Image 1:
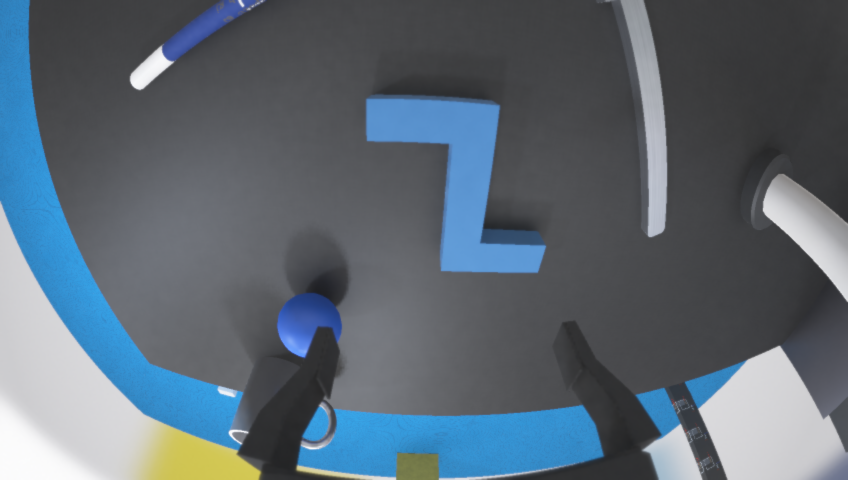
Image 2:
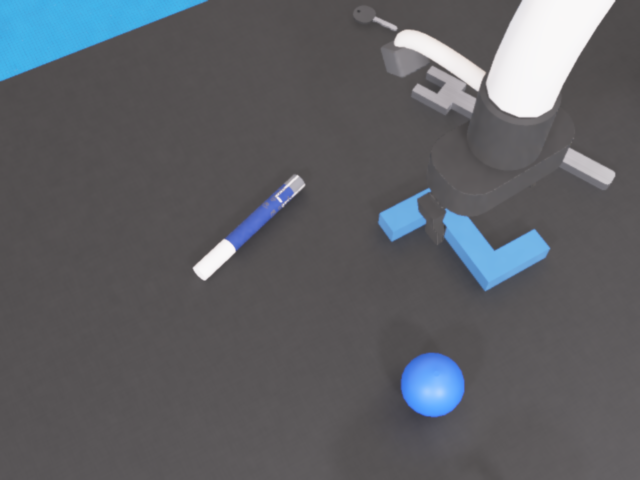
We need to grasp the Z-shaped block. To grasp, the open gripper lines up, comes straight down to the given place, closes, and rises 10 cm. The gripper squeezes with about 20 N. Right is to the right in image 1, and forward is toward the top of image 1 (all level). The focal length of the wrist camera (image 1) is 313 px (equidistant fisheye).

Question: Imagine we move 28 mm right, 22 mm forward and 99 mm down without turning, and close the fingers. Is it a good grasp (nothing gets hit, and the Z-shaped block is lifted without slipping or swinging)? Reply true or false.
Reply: true

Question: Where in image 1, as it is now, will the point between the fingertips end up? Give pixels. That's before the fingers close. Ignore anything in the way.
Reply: (483, 190)

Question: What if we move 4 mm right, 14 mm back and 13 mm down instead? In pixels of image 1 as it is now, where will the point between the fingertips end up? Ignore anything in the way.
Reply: (453, 338)

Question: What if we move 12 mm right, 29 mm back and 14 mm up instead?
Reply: (472, 400)
